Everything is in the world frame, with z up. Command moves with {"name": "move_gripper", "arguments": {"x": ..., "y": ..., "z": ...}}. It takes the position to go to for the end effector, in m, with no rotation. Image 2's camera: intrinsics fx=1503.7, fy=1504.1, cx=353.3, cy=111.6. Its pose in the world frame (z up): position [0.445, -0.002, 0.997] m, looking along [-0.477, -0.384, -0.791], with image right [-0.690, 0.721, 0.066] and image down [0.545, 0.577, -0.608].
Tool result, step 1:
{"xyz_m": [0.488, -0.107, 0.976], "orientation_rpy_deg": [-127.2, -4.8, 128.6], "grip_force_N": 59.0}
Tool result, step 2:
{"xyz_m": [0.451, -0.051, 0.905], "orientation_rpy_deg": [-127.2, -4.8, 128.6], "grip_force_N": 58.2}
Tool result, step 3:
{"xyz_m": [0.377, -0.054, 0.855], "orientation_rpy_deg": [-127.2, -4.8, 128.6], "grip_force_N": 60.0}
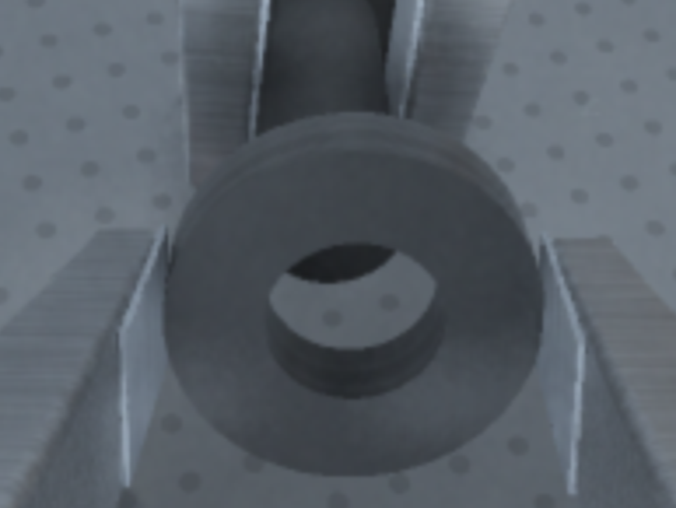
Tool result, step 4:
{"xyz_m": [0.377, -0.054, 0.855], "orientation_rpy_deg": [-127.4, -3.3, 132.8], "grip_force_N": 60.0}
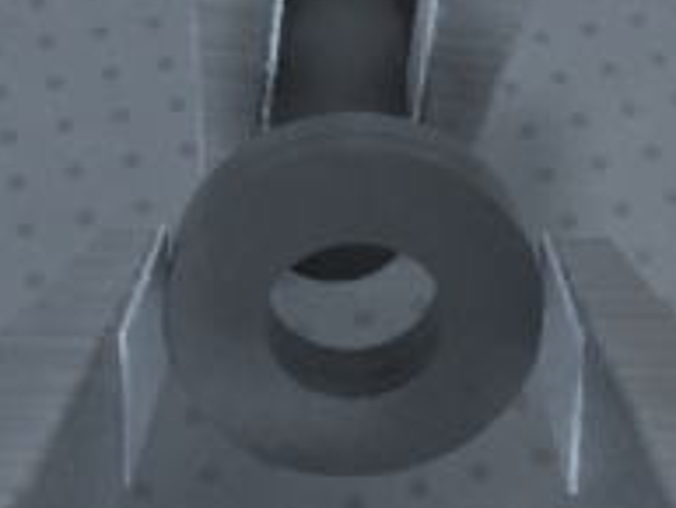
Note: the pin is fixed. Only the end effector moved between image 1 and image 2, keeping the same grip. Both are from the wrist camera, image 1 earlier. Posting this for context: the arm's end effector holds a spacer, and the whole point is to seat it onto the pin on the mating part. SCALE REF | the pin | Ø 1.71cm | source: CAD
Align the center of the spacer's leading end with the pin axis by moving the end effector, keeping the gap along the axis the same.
{"name": "move_gripper", "arguments": {"x": 0.377, "y": -0.057, "z": 0.859}}
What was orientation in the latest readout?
[-127.4, -3.3, 132.8]
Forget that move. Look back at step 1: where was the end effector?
[0.488, -0.107, 0.976]
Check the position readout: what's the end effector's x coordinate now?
0.377
